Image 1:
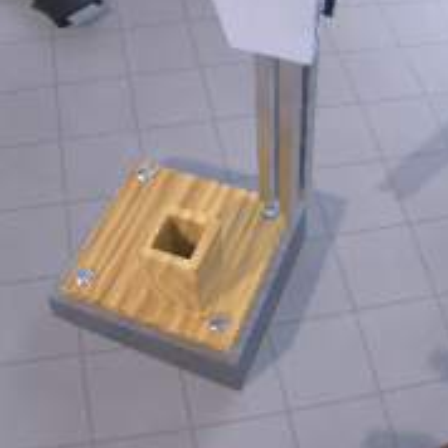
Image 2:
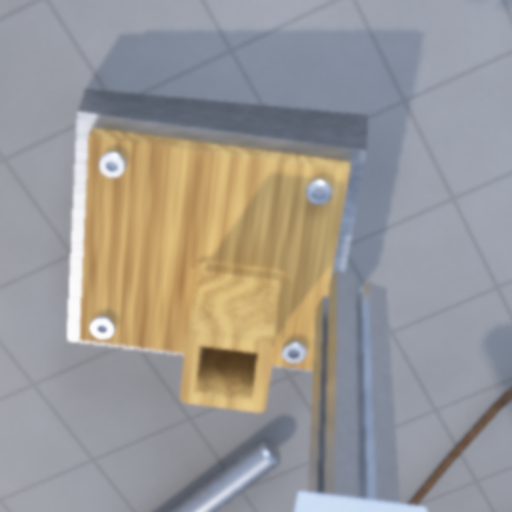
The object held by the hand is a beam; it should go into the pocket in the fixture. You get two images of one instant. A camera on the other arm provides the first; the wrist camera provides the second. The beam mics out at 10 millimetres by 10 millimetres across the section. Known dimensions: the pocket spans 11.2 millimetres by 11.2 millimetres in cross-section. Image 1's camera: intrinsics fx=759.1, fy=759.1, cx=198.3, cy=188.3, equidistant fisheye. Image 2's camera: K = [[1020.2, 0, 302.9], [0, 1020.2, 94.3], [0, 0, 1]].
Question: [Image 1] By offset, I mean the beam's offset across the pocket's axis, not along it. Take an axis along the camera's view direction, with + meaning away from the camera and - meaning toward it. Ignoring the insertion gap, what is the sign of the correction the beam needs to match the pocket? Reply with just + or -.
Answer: -
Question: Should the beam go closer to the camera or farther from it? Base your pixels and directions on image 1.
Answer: Closer
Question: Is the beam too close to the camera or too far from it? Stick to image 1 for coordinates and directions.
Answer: Too far
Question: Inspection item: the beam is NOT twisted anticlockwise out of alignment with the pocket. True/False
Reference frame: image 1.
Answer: True
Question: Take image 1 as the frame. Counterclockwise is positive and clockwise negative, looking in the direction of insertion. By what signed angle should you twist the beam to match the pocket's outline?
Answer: +15.7°
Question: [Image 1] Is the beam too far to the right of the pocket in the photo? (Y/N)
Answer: Y
